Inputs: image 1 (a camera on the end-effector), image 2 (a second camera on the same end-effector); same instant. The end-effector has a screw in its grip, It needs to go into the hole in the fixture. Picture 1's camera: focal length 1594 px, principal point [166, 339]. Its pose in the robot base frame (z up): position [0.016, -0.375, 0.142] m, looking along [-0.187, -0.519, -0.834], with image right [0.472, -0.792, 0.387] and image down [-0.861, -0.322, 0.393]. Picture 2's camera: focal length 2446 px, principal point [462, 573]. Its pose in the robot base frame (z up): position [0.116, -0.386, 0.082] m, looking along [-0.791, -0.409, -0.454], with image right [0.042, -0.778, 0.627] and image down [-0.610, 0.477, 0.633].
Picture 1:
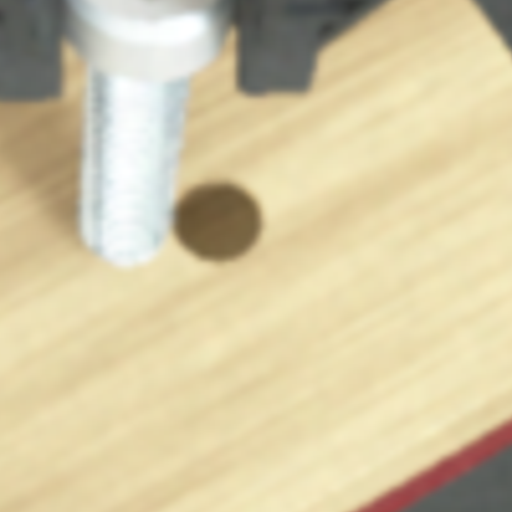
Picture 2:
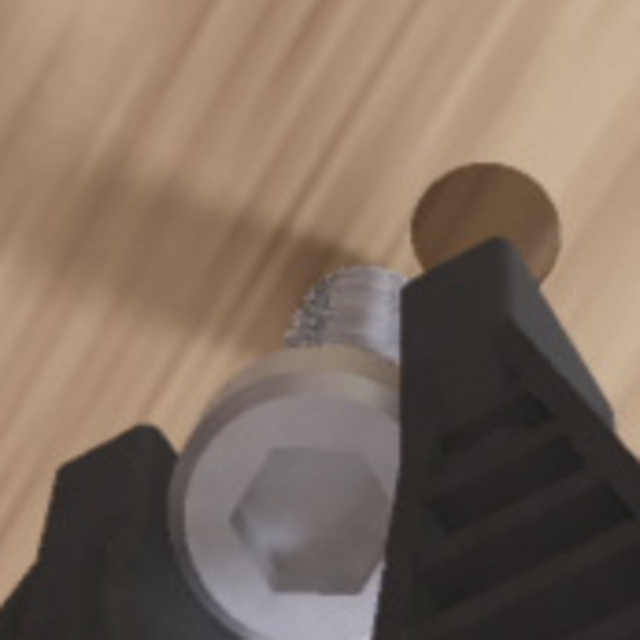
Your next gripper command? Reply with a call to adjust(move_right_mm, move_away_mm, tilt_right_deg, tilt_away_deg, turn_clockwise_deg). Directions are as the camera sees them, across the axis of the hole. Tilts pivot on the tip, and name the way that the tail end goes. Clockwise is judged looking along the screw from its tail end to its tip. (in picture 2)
adjust(8.0, -6.7, 2, 8, 0)
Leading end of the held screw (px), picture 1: [124, 226]
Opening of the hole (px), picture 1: [217, 218]
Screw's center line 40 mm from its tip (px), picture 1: [145, 1]
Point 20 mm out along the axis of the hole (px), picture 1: [228, 142]
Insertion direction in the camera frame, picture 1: [-0.03, 0.30, 0.95]
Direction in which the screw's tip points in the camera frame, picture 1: [-0.07, 0.42, 0.90]
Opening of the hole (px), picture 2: [485, 236]
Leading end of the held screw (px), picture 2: [366, 333]
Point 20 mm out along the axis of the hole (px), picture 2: [489, 336]
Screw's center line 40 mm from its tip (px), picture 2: [324, 491]
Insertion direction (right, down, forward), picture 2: [0.00, -0.43, 0.90]
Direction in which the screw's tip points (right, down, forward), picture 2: [0.02, -0.30, 0.95]
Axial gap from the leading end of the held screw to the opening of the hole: 1.7 mm
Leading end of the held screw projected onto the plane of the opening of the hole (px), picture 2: [366, 325]
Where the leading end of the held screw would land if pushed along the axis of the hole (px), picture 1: [124, 232]
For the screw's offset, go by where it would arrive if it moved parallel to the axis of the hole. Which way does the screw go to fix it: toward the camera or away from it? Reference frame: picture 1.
Away from the camera, 2.4 mm.
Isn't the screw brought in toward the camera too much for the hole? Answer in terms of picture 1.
Yes
